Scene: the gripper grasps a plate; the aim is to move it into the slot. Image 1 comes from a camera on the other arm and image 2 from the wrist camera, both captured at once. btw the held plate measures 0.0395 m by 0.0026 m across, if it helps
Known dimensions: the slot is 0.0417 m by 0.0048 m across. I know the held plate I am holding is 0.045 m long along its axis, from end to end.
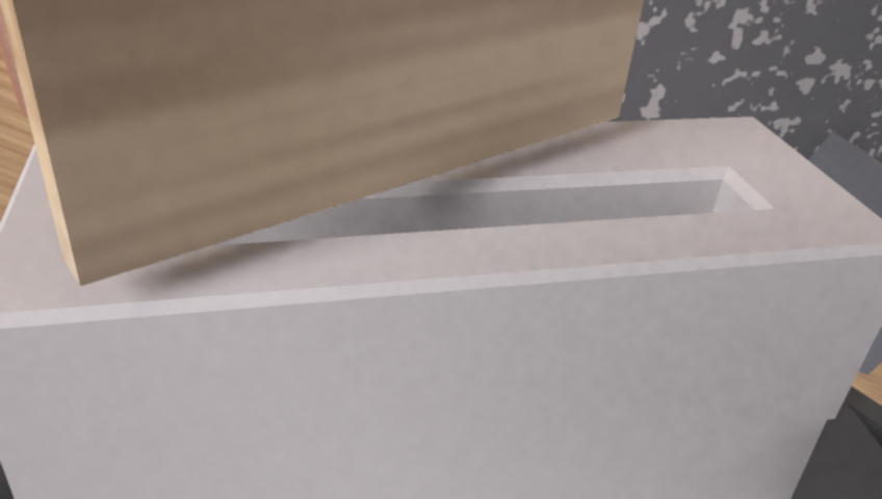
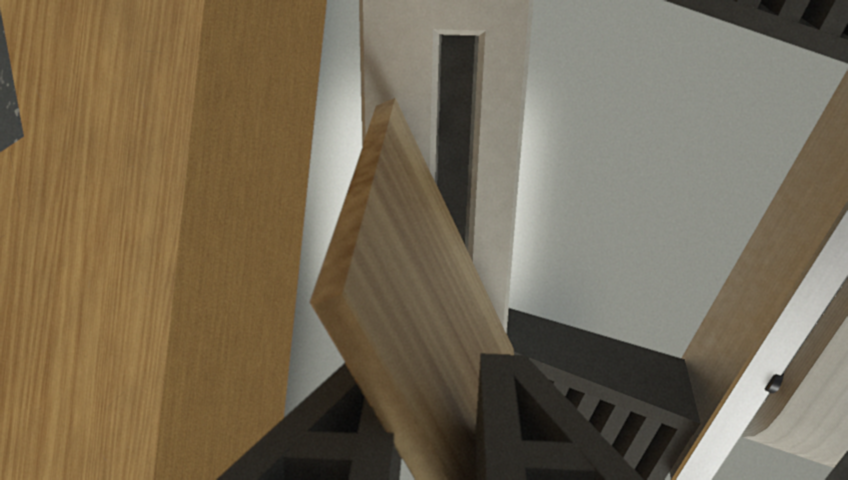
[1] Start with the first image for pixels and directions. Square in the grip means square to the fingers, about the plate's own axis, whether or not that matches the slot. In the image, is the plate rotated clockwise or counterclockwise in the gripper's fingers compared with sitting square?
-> counterclockwise

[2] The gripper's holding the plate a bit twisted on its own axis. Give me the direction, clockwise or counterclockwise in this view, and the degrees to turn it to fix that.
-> Clockwise, 25°

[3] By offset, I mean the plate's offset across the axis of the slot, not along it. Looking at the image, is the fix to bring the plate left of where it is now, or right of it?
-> The fix is to bring it right.

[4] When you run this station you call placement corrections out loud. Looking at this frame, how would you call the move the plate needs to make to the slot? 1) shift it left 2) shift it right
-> 2

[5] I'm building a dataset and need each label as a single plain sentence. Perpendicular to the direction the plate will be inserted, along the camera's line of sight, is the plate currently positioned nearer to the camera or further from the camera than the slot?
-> It is positioned nearer to the camera.

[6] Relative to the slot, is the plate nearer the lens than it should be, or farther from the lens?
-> Nearer

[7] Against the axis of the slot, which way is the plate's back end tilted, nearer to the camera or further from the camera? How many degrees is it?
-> 0 deg

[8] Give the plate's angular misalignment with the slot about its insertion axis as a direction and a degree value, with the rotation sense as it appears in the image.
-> anticlockwise 25 deg

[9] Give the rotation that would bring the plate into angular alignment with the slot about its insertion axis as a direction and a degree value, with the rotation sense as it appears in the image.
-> clockwise 25 deg

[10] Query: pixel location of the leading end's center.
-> (396, 176)

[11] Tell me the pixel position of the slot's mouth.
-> (465, 202)

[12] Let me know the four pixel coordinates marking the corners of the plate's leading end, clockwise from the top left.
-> (64, 262), (593, 106), (618, 118), (81, 289)

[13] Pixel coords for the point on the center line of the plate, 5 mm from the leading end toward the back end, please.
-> (399, 103)

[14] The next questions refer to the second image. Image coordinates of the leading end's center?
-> (449, 235)

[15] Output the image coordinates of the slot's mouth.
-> (452, 196)

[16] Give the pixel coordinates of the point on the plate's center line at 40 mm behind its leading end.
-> (443, 452)

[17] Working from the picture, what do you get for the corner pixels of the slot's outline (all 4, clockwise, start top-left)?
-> (438, 35), (479, 36), (464, 330), (430, 328)

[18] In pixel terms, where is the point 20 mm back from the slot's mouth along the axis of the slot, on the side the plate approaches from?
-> (450, 272)

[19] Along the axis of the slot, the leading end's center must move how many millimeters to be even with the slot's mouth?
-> 2.2 mm

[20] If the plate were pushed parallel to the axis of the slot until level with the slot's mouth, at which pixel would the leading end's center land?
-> (450, 228)

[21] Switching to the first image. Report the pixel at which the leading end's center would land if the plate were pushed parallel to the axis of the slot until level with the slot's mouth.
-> (395, 205)
